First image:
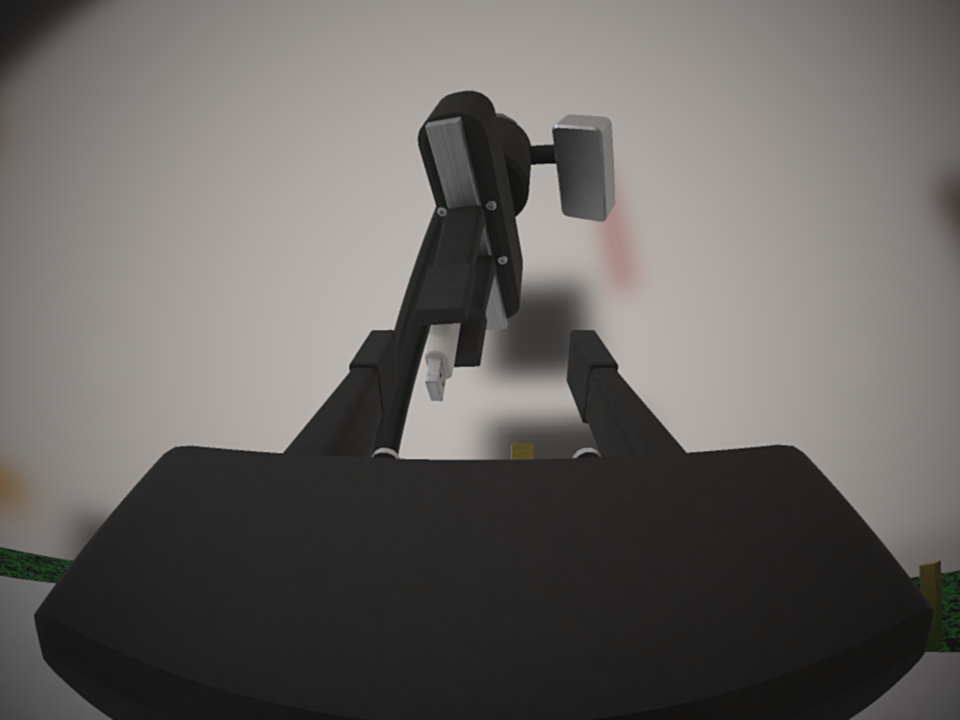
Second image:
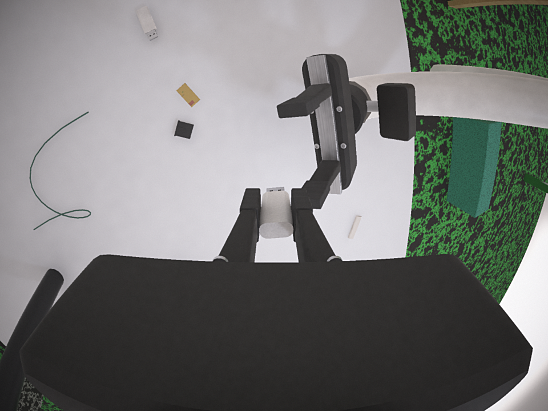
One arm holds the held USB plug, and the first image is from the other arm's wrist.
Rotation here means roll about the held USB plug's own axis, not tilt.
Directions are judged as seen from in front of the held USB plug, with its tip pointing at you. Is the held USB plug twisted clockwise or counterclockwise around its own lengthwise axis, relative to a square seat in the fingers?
clockwise

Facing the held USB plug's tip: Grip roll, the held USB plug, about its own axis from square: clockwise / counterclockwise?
clockwise
